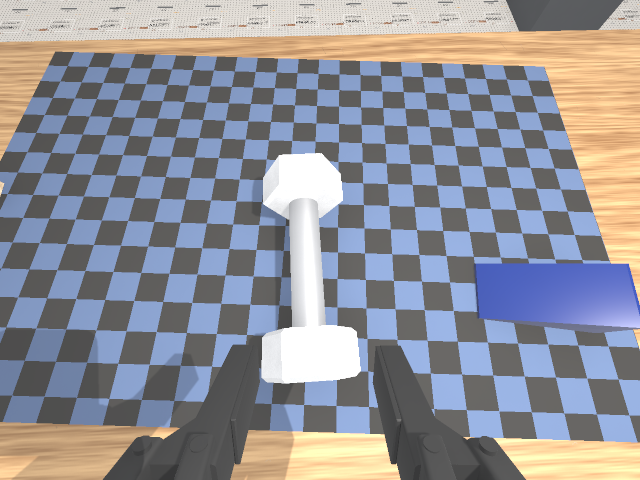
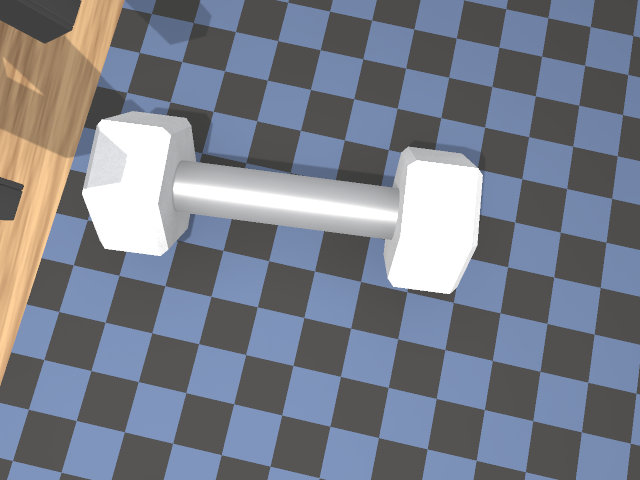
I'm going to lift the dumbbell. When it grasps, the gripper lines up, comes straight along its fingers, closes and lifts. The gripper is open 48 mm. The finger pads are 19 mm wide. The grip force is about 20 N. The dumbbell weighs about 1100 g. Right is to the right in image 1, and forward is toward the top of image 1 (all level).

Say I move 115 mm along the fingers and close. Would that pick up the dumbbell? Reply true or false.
true
